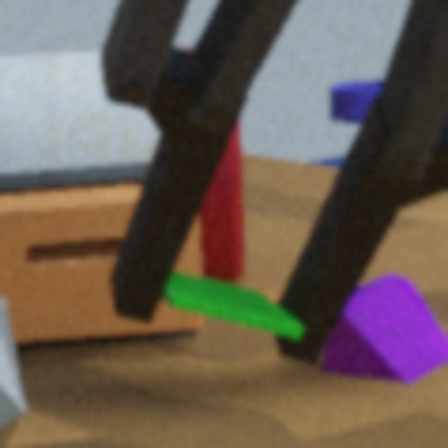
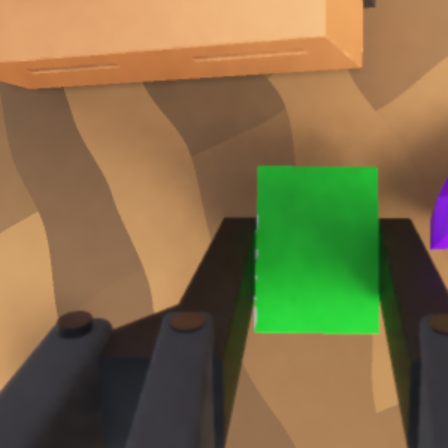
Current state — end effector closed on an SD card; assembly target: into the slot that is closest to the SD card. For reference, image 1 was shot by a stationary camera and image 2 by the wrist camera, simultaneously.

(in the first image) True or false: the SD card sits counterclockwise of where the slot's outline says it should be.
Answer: False.

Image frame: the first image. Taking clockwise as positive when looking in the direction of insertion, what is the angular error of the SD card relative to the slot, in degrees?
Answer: 18.8°

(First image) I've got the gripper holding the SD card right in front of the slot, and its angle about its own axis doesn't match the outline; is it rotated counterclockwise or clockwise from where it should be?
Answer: It's rotated 18.8° clockwise from where it should be.

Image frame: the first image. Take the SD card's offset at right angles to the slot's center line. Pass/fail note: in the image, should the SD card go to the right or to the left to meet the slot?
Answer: To the left

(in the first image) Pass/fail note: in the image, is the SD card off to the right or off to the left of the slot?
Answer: Off to the right

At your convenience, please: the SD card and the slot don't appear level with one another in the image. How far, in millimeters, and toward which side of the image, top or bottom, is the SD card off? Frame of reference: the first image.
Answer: Toward the bottom, 1.7 mm

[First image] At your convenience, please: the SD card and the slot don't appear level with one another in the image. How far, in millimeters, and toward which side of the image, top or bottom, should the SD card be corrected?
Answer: Toward the top, 1.7 mm
